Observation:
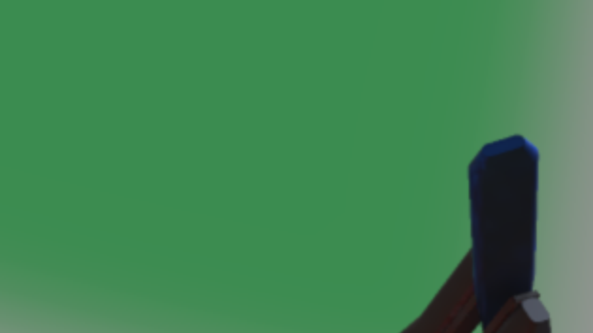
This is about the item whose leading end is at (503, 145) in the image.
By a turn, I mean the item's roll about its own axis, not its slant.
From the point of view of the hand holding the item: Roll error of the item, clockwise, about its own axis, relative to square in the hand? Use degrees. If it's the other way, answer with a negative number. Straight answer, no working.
-12
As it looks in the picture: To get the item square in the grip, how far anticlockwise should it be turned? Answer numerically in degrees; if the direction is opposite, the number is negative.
12
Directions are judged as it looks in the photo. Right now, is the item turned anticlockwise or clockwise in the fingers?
clockwise
